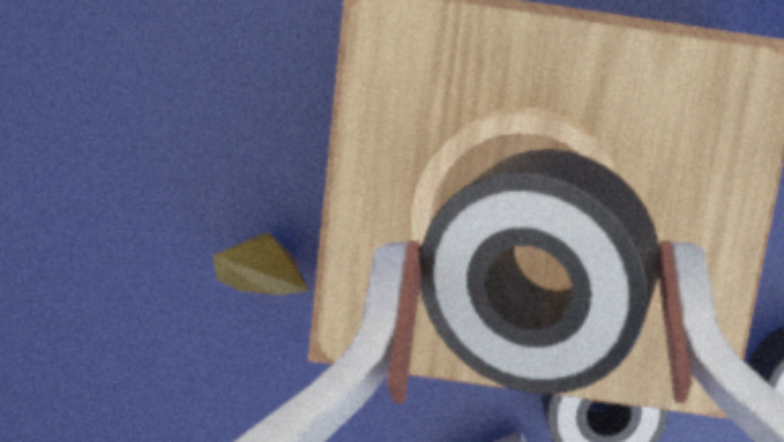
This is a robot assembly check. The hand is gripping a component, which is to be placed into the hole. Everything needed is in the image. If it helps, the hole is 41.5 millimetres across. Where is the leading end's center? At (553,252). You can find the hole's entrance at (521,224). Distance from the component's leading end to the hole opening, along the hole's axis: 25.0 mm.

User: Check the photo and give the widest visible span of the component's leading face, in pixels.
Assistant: 213
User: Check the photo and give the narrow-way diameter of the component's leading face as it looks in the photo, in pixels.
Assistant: 191
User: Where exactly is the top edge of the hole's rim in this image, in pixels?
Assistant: (521,133)
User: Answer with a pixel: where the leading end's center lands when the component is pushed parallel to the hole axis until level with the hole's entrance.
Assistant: (551,224)
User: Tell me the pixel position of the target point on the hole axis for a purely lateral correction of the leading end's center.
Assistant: (518,253)
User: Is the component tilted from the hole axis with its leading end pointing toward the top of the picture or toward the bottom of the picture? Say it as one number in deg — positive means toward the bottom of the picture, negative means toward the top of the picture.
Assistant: -7
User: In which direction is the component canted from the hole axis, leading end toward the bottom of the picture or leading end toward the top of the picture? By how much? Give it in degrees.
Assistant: 7° up
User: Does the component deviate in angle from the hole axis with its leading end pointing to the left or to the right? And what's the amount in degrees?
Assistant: 16° right
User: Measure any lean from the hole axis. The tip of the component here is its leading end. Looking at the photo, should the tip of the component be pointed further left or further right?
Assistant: It should be pointed further left.
